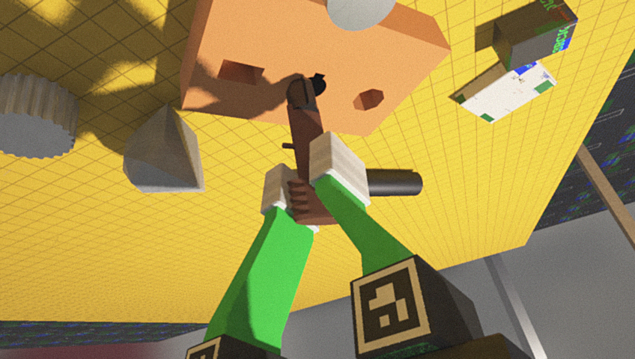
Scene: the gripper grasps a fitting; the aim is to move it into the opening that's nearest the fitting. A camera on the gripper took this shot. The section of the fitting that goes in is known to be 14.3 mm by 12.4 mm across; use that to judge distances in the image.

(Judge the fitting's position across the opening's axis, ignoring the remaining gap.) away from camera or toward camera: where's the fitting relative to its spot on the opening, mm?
toward camera, 5 mm
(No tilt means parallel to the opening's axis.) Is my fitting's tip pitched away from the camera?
No.
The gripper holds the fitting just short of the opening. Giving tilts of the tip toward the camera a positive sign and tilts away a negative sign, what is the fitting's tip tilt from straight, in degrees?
+3°
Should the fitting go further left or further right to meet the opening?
right
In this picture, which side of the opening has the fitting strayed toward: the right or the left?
It has strayed toward the left.
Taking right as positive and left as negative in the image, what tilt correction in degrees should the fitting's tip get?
-2°
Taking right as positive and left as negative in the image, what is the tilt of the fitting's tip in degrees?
2°
